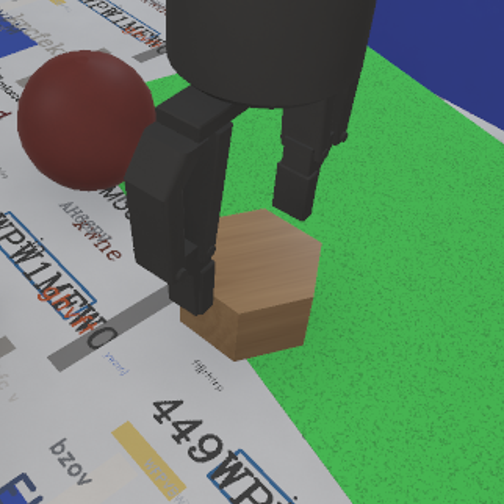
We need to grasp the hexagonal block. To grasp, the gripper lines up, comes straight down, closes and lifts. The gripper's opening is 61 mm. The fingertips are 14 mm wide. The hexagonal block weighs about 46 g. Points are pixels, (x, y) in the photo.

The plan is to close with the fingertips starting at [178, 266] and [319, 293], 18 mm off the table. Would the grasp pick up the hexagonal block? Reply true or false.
true
